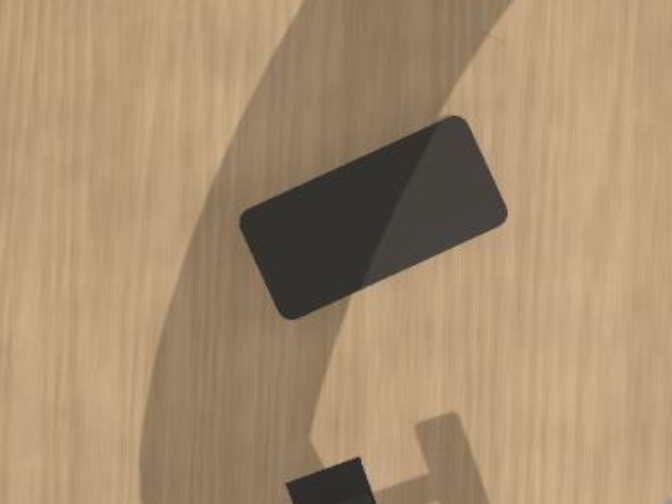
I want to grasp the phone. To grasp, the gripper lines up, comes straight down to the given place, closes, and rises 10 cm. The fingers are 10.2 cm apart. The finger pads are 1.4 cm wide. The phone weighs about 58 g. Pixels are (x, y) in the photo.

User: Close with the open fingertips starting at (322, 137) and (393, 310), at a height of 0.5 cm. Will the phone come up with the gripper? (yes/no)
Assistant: yes
